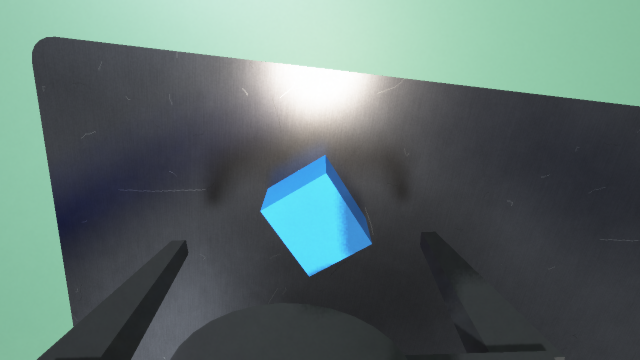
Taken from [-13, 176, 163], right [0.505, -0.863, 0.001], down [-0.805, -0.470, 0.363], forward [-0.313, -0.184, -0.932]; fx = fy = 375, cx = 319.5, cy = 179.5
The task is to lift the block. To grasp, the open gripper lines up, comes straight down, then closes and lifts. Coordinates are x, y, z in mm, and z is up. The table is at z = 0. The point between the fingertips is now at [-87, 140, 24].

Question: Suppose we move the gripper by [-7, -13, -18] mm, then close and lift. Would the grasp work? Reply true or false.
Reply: false

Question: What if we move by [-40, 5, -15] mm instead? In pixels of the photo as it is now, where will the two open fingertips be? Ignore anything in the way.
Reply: [156, 287] and [356, 281]

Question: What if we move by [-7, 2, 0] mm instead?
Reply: [177, 256] and [407, 249]

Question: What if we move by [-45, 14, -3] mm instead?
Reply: [122, 301] and [335, 294]
